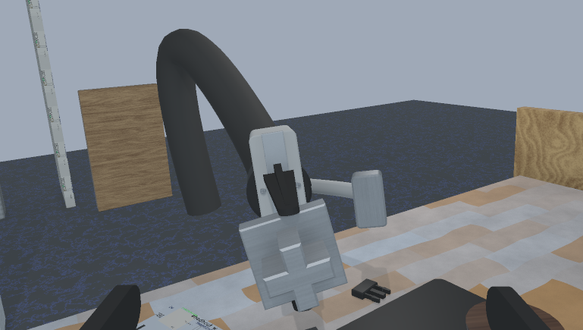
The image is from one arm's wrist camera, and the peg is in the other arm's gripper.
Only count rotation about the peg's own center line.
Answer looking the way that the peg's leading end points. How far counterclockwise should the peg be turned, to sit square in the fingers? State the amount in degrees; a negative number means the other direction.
8

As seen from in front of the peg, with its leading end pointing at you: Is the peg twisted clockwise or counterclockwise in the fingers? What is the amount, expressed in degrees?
8° counterclockwise

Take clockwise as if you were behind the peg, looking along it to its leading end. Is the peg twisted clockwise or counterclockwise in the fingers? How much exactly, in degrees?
8° clockwise
